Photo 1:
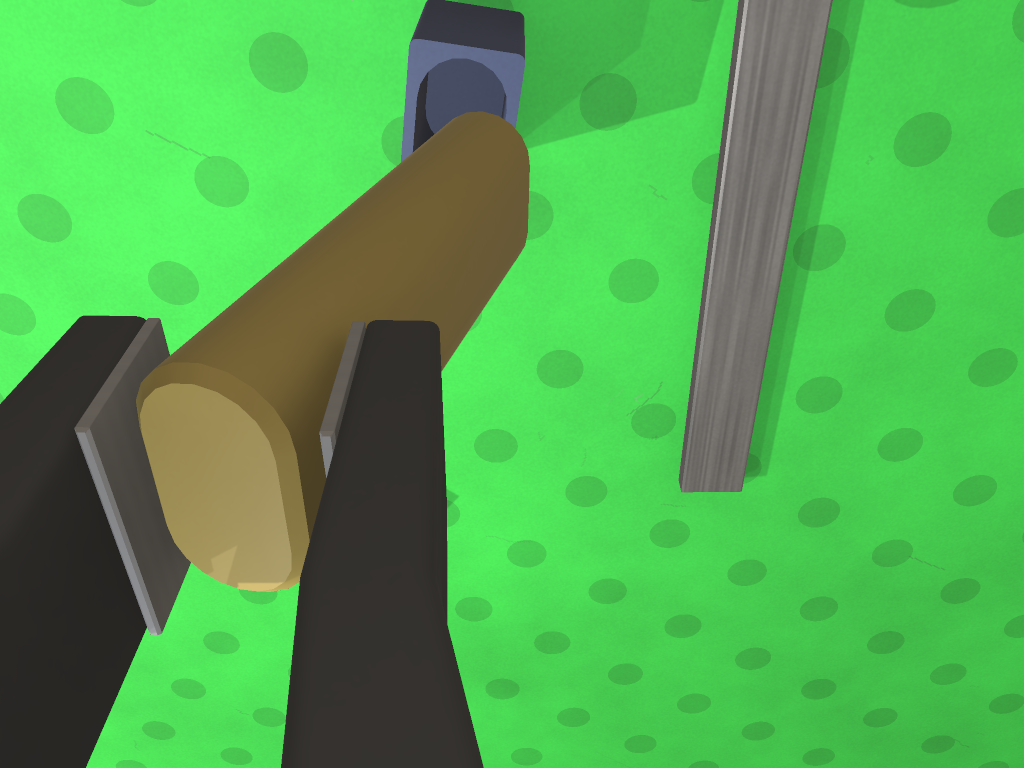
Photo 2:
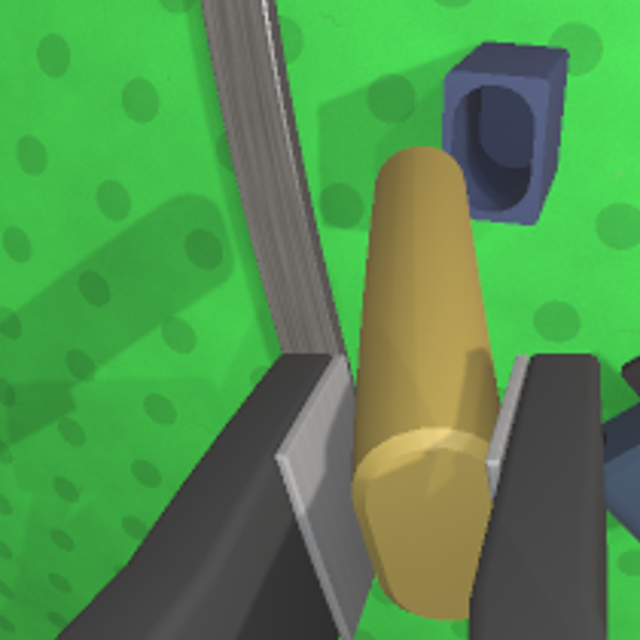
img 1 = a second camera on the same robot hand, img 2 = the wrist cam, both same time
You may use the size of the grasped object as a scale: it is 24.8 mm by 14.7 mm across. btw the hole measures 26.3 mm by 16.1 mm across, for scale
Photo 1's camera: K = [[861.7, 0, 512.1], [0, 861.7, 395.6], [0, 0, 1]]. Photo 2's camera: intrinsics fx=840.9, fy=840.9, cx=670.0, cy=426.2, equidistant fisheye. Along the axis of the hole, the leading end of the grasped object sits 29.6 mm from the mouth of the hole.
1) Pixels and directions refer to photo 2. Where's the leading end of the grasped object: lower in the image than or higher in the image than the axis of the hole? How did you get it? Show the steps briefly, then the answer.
Tip at (423, 214), hole at (491, 150)
Gap along the axis ≈ 29.6 mm
Pushed straight in, it lands at (463, 157)
Its miss has a component of 6.3 px down in the image
Scale that way ≈ 4.86 px/mm
Offset = 6.3 / 4.86 = 1.3 mm
=> lower

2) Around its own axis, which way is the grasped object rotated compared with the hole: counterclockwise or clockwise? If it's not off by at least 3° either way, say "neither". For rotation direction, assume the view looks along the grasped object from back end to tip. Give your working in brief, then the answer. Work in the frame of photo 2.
Across its tip, its midline runs from (387, 219) to (460, 209)
Matched to the hole, that would run from (386, 215) to (460, 214)
So it's rolled about 7° counterclockwise
=> counterclockwise

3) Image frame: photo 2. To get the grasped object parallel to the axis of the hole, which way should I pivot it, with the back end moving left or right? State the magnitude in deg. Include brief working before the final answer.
Tip at (423, 214)
50 mm back along its center line: (431, 389)
If it were straight, that would be at (314, 383)
The difference has a component of 108.7 px right
At about 8.08 px/mm, that's 108.7 / 8.08 = 13.5 mm
Its back end leans asin(13.5 / 50) = 16° that way, so its tip points left
=> 16° left

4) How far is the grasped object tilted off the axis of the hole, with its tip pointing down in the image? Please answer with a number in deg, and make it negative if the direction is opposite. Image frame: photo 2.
-3

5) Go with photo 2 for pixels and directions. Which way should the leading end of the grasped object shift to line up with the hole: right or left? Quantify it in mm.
5.7 mm right

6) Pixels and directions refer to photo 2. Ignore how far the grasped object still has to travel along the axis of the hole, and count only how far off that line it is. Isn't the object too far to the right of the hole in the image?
No
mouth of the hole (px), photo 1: (458, 132)
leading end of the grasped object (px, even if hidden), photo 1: (484, 191)
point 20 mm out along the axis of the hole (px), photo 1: (451, 175)
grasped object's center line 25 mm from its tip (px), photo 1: (426, 257)
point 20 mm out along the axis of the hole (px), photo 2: (469, 185)
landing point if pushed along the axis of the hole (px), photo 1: (490, 125)
